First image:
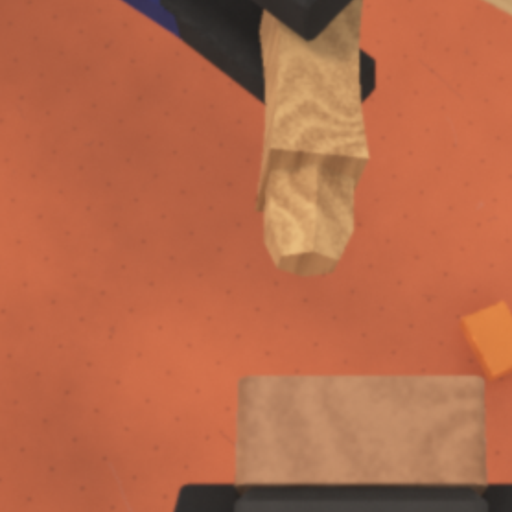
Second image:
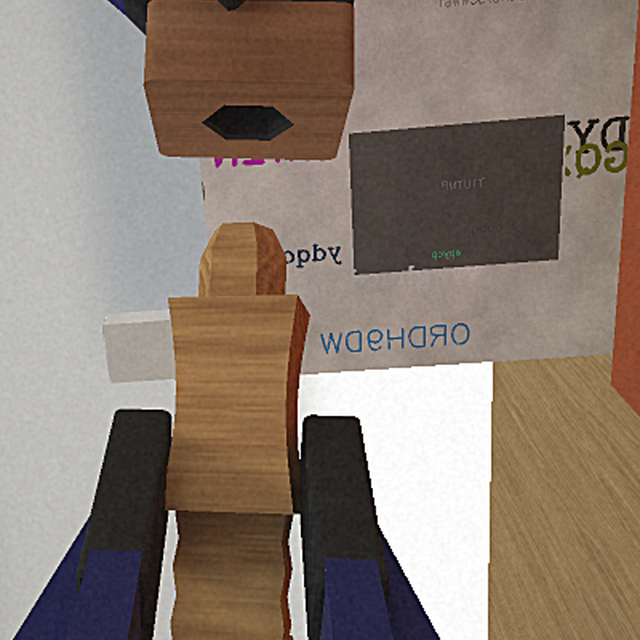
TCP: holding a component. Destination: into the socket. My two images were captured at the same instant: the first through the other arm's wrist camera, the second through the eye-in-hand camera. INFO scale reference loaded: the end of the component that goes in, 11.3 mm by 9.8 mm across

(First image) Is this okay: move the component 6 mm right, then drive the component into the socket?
No. Turn the component 12° clockwise, as seen from its back end. Then make that move, and slide it straight in.
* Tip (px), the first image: (307, 264)
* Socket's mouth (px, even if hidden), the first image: (360, 409)
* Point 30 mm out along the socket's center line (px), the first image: (360, 167)
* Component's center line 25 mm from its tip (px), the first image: (310, 74)
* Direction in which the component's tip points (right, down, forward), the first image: [0.00, 0.97, -0.24]
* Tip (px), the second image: (243, 230)
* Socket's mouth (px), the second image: (248, 123)
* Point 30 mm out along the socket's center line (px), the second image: (241, 335)
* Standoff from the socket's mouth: 17 mm
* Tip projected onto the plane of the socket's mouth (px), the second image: (247, 103)
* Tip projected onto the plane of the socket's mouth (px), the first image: (306, 409)
